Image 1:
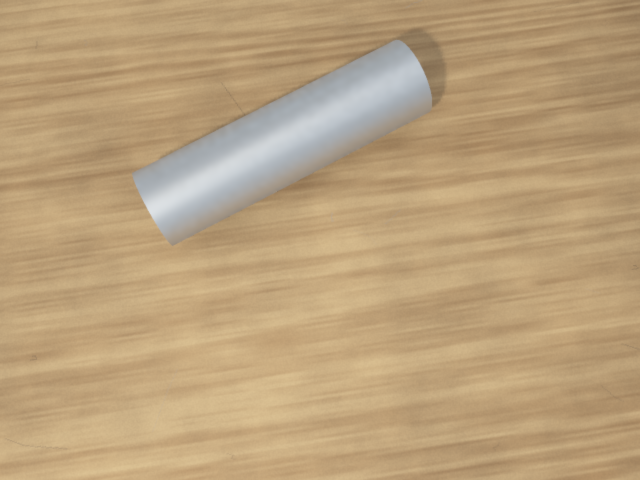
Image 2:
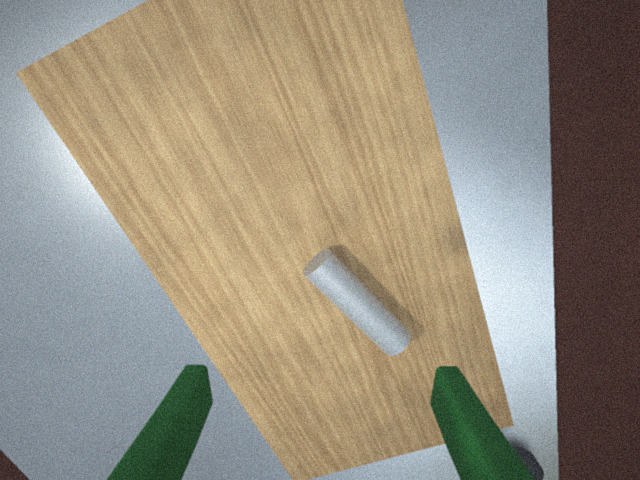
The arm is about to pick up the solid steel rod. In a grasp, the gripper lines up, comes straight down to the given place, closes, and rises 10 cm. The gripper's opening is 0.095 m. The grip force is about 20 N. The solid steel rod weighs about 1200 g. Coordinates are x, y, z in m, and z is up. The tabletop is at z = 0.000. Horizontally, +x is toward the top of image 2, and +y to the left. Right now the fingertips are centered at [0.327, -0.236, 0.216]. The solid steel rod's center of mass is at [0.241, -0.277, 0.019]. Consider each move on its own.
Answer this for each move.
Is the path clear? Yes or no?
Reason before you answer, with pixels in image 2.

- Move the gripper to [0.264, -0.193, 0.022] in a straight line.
Path of the gripper's tip: [321, 386] to [281, 286]
Height above the table: 0.216 m to 0.022 m
After 0.192 m, a finger hits the solid steel rod at [338, 291].
Answer: No

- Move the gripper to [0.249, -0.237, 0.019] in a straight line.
Path of the gripper's tip: [321, 386] to [322, 297]
Height above the table: 0.216 m to 0.019 m
After 0.194 m, a finger hits the solid steel rod at [368, 309].
Answer: No
